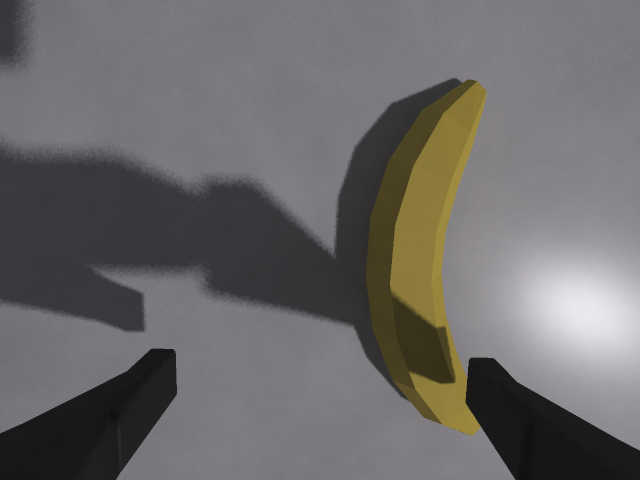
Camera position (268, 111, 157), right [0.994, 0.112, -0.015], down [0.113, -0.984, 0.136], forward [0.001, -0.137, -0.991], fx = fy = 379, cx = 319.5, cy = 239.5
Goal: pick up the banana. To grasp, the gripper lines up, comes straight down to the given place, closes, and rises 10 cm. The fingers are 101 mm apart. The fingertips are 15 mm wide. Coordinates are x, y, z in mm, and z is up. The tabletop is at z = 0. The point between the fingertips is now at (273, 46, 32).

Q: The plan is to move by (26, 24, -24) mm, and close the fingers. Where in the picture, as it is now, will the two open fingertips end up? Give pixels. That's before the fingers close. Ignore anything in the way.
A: (266, 296) and (517, 302)

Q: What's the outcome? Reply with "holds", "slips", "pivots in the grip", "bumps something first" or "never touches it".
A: holds
